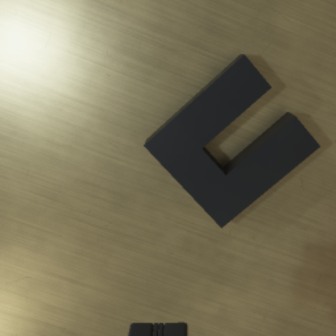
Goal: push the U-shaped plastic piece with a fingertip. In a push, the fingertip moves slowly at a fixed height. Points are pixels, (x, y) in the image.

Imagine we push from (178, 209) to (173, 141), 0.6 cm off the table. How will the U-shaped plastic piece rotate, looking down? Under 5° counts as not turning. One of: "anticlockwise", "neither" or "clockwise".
clockwise

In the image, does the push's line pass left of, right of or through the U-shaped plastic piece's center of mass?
Left of it

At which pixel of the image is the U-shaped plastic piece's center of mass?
(226, 146)

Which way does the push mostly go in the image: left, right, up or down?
up
